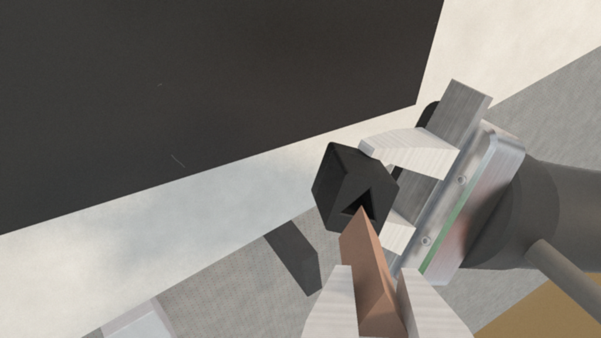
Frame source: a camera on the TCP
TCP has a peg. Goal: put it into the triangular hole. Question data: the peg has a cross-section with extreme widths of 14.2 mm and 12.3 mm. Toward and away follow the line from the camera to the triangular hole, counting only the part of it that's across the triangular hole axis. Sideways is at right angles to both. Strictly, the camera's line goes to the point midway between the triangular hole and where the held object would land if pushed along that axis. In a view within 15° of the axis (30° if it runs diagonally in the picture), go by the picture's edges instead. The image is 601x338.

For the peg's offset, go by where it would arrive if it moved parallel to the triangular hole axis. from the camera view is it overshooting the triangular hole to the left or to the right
to the left
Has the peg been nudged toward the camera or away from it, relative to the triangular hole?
Toward it
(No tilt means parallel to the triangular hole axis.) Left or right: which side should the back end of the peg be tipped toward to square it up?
Right
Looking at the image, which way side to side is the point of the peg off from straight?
Right
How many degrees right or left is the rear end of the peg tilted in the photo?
5° left.
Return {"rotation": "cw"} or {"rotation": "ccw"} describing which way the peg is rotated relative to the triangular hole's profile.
{"rotation": "ccw"}
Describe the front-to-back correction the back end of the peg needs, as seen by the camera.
Leaning away from the camera
